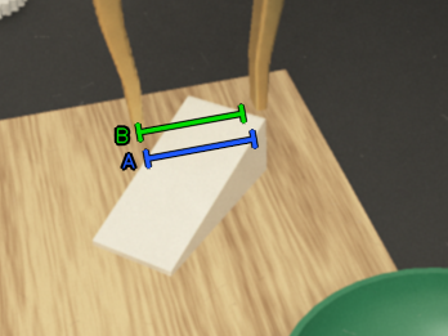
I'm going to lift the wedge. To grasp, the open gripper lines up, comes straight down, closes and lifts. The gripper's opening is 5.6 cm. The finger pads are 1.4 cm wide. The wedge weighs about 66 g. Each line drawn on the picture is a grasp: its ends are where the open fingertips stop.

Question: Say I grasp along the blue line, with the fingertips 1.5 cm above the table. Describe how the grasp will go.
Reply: A finger hits the wedge on the way in.
